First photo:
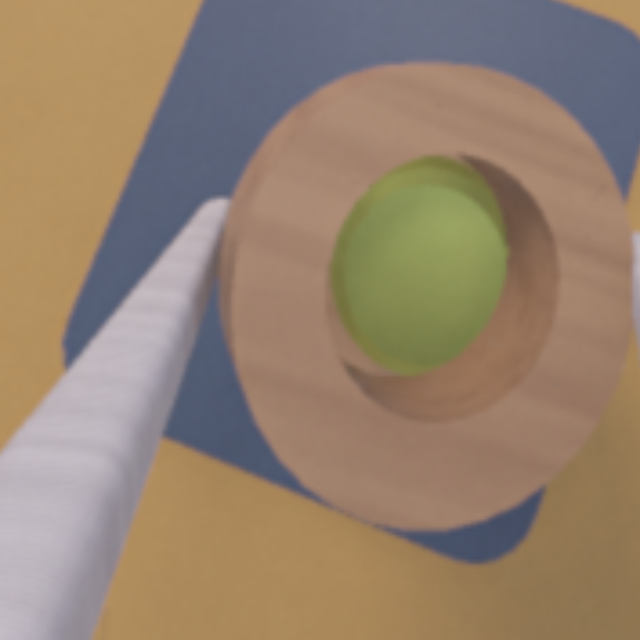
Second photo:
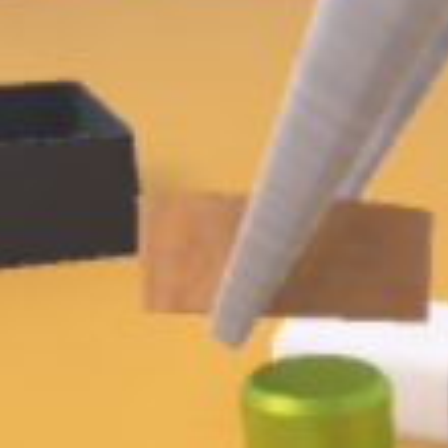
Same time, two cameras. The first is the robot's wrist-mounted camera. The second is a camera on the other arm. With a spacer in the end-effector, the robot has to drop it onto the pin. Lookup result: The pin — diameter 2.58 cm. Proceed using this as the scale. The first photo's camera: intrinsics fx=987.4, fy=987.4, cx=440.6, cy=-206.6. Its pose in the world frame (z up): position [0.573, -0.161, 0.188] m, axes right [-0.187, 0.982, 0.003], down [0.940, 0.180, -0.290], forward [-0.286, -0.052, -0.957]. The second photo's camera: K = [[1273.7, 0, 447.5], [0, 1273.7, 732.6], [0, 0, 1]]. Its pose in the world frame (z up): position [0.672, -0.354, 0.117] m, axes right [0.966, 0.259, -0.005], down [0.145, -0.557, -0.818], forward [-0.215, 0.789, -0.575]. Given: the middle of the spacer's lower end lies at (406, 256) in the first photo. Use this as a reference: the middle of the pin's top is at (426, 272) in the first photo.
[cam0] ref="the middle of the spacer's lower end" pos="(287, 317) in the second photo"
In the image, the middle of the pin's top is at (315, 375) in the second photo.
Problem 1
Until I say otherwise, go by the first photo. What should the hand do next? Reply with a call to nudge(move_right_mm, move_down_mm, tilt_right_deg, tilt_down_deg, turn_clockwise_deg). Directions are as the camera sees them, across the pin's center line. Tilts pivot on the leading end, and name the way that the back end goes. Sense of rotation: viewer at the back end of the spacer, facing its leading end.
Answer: nudge(2.3, 3.5, -17, -1, 0)
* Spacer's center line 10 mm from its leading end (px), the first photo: (429, 271)
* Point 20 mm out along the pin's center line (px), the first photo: (424, 303)
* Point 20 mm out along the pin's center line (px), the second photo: (307, 251)
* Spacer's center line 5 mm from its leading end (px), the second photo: (287, 284)
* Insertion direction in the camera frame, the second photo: [0.01, 0.82, 0.58]
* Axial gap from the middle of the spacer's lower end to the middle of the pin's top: 10.3 mm
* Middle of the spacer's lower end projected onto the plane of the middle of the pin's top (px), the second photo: (292, 379)
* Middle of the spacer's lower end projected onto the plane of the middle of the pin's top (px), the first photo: (408, 243)

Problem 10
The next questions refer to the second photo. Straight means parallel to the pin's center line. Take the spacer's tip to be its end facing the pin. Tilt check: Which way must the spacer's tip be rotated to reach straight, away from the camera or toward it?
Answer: The tip must be rotated 16° away from the camera.
